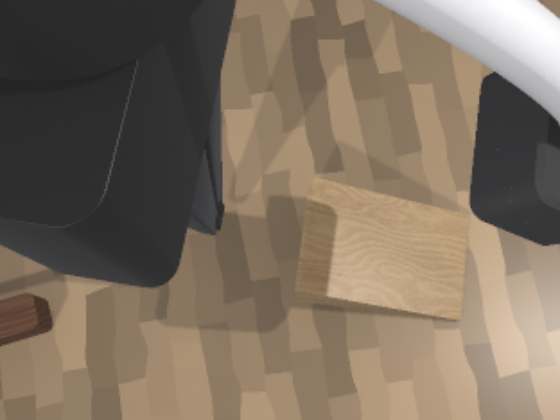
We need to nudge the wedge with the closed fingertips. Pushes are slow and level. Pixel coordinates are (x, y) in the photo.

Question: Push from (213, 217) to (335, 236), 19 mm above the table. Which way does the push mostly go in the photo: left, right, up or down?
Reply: right

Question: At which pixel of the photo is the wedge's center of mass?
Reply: (362, 250)

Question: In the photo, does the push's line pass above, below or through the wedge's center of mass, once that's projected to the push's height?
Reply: Through it

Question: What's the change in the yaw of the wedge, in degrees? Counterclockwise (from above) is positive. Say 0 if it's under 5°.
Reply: 0
